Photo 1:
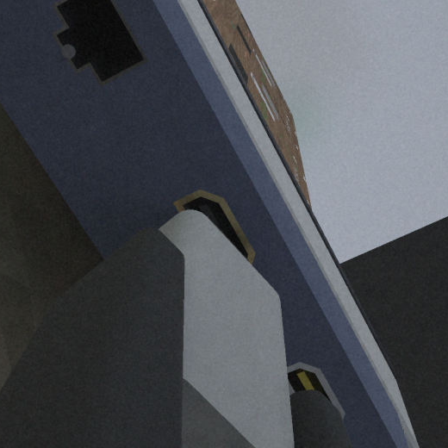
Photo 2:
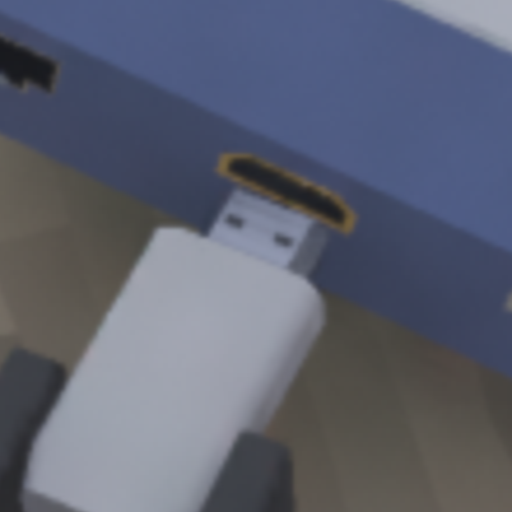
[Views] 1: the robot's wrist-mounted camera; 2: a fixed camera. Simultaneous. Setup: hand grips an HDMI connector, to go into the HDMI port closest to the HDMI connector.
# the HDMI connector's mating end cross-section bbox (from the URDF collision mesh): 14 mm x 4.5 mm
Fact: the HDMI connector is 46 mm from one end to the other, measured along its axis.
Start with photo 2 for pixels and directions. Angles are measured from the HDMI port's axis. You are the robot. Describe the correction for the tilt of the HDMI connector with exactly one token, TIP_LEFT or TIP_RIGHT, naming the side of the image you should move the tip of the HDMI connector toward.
TIP_LEFT
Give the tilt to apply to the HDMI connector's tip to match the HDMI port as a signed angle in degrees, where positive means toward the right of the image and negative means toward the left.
-3°
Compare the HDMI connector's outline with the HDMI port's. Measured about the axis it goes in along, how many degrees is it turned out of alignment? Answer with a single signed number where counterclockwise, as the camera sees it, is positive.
+13 degrees
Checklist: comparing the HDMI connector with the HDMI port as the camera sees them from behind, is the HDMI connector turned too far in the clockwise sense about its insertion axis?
No
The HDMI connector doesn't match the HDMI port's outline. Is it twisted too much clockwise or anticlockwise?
anticlockwise
